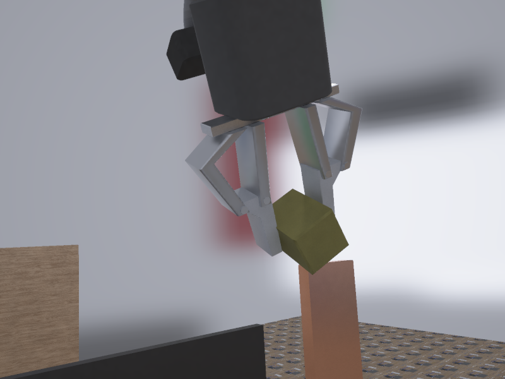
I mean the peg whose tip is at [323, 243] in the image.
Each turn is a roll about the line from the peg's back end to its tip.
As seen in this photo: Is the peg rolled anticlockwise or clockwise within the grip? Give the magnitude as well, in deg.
16.0° anticlockwise

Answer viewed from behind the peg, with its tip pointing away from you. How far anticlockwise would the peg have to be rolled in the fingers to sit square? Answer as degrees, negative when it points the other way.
16.0

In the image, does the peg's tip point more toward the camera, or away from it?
toward

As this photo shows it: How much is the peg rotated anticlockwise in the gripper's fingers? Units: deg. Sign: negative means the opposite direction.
16.0
